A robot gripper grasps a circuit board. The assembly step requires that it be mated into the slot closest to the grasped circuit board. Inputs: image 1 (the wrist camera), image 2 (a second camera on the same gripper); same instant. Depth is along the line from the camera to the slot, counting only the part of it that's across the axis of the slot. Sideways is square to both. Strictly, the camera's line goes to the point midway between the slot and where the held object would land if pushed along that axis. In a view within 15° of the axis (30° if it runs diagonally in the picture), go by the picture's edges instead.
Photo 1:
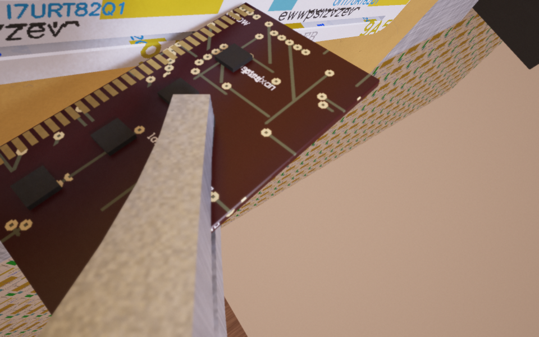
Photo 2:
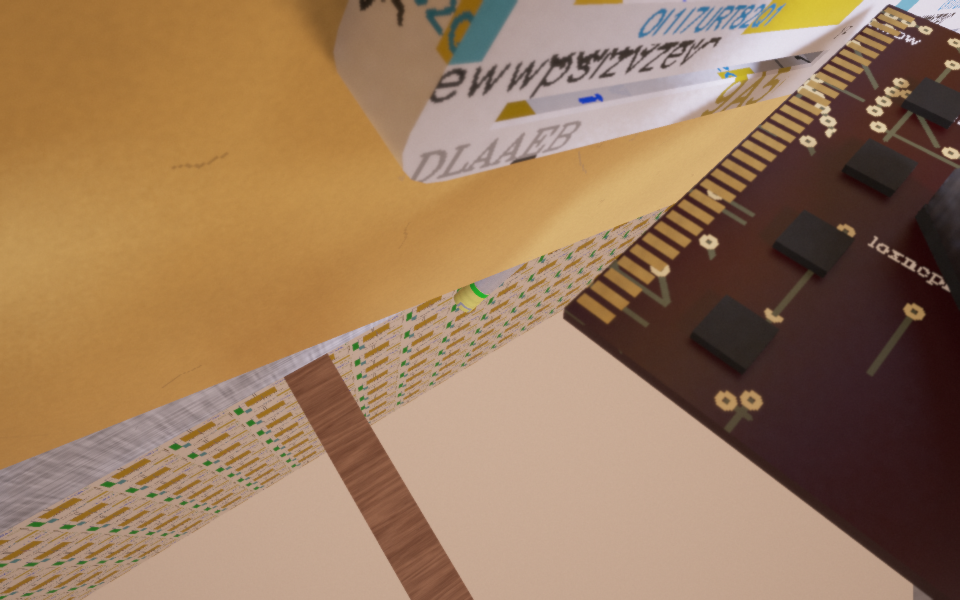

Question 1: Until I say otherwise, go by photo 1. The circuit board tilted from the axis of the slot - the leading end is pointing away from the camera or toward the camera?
Away
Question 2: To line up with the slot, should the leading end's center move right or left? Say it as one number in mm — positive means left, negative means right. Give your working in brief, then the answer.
Leading end at (126, 75), slot at (102, 44)
Gap along the axis ≈ 8.0 mm
Pushed straight in, it lands at (108, 45)
Its miss has a component of 4.2 px right
Scale that way ≈ 5.1 px/mm
Offset = 4.2 / 5.1 = 0.8 mm
Answer: 0.8
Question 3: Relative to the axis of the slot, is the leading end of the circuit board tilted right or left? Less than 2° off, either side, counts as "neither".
Left
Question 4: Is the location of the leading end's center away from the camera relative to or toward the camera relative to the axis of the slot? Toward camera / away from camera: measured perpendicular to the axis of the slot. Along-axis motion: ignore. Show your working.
Photo 1: leading end at (126, 75), slot at (102, 44)
Photo 2: leading end at (751, 133), slot at (704, 79)
Let g be the gap along the axis, d the offset away from photo 1's camera, and s the offset to the right in photo 1
s ≈ 0.8 mm
In photo 1 it looks 6.7 mm out along the axis: 0.77 g + 0.64 d = 6.7
In photo 2 it looks 0.1 mm across the axis (right is positive): -0.6 d + 0.8 s = 0.1
Solving: g = 8.0 mm, d = 0.9 mm
Answer: Away
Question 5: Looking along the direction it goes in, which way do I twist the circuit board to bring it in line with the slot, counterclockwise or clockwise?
Twist it 20° clockwise.
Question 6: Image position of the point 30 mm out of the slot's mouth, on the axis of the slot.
(176, 166)
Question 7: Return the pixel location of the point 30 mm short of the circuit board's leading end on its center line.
(229, 161)
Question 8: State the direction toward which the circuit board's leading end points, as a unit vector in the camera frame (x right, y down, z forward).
[-0.72, -0.57, 0.39]
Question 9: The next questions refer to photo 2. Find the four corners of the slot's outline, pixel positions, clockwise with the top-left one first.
(512, 105), (824, 52), (811, 64), (498, 125)
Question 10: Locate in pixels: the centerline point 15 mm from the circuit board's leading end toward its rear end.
(880, 204)
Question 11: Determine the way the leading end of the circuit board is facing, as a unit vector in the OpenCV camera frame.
[-0.72, -0.57, 0.39]
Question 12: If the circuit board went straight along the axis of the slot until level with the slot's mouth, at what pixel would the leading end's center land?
(707, 80)
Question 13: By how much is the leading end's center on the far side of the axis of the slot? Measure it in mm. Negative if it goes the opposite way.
1.2
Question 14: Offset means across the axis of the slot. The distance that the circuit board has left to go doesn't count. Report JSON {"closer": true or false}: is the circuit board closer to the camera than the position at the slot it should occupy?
{"closer": false}
